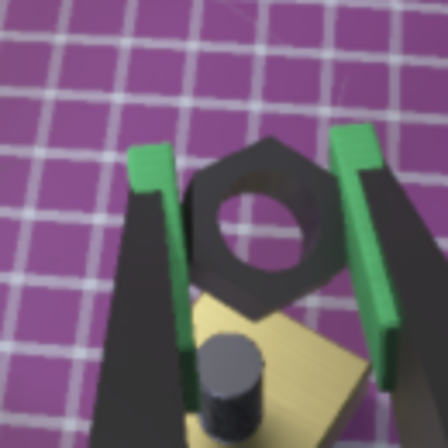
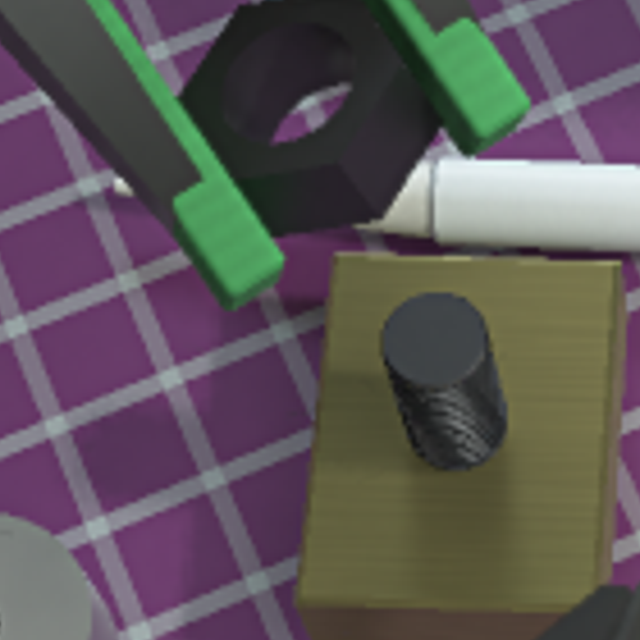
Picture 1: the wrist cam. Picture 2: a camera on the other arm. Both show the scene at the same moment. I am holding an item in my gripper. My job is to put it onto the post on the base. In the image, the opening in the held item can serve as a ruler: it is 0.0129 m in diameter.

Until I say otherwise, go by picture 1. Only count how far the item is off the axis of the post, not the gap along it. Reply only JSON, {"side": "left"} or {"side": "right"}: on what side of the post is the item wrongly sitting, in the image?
{"side": "right"}

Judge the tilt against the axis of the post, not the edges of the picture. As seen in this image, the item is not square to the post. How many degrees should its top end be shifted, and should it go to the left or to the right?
11 degrees, to the left

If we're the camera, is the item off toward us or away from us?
toward us

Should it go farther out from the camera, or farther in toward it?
Farther out from the camera, 0.9 mm.

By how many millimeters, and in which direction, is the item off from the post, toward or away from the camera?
0.9 mm toward the camera

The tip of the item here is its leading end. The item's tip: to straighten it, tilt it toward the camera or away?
Toward, by 12°.
